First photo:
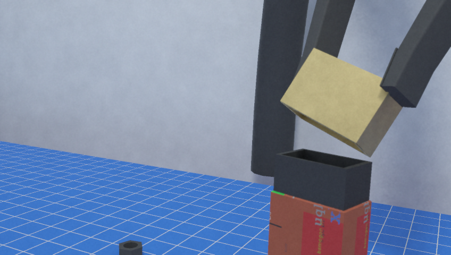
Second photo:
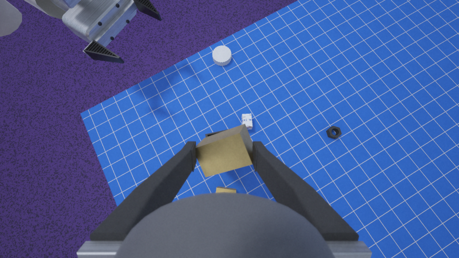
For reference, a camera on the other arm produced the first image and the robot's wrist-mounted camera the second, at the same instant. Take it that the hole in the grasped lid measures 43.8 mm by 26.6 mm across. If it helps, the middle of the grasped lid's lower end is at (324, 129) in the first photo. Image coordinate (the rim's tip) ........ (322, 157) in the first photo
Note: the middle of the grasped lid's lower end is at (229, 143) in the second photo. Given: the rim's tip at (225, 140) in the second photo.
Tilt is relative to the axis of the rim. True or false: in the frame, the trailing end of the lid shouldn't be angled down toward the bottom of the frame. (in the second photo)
True
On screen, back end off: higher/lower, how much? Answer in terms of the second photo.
Lower, 28°
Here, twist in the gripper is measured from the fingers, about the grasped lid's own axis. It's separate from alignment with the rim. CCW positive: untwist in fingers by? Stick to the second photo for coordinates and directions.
-23°
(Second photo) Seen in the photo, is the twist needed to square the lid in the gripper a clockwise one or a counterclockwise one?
It's a clockwise twist.
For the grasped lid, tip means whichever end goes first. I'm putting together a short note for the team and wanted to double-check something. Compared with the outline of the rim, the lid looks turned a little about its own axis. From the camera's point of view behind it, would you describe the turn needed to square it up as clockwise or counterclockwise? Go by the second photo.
Clockwise
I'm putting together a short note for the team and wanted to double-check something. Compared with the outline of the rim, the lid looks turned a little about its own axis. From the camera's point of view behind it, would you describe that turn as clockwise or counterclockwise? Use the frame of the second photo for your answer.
Counterclockwise
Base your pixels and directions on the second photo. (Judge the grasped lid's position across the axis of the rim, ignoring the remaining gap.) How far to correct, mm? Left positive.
5.1 mm
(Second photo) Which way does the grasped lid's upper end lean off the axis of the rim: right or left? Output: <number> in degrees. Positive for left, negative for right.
12
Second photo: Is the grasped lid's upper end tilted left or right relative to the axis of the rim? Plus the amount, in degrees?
left, 12 deg
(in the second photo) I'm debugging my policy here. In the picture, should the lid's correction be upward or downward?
Upward
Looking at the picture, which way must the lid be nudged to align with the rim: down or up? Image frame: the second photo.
Up
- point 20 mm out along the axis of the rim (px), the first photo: (325, 119)
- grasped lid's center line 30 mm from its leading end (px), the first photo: (355, 81)
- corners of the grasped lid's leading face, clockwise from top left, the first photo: (279, 101), (355, 143), (370, 157), (300, 118)
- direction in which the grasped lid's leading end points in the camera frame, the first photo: [-0.53, 0.85, 0.03]
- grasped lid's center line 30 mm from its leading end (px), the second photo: (222, 154)
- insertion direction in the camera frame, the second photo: [0.04, 0.23, 0.97]
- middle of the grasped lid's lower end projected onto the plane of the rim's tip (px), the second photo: (229, 145)
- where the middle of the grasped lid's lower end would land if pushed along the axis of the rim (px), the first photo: (323, 155)
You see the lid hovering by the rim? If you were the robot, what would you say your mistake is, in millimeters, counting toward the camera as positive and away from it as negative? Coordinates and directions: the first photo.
-7.6 mm
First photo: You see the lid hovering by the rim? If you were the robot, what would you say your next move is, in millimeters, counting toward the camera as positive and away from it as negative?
+7.6 mm
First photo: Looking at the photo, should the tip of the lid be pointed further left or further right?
It should be pointed further right.
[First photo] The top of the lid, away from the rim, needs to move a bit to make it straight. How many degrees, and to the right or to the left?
28° to the left
